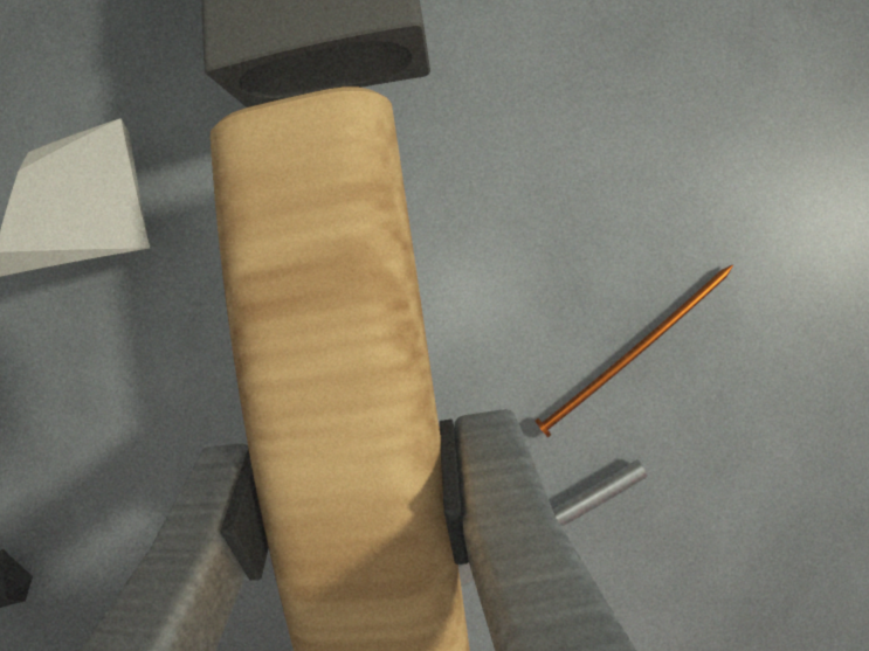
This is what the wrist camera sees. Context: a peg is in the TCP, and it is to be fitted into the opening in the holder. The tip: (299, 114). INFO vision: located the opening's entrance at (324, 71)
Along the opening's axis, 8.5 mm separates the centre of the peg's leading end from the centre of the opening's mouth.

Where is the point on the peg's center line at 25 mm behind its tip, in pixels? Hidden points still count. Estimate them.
(318, 277)
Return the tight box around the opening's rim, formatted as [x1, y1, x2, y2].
[239, 41, 411, 98]
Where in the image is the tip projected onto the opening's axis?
(330, 119)
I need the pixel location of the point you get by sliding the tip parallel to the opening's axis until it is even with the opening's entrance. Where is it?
(293, 64)
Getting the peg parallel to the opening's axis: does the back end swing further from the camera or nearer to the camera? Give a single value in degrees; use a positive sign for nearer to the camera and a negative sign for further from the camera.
-3
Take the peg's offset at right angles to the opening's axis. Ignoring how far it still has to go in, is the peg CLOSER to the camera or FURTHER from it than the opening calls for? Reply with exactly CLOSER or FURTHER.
CLOSER
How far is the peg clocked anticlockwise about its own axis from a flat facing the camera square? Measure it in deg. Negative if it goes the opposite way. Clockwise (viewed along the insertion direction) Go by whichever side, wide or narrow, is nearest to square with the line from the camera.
13
